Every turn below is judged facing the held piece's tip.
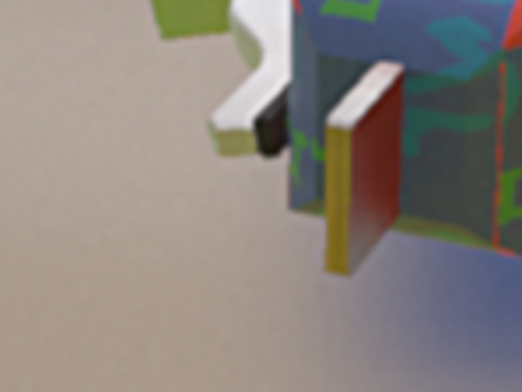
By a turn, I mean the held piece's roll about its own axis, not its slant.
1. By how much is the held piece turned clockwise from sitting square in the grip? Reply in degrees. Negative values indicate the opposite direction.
+16
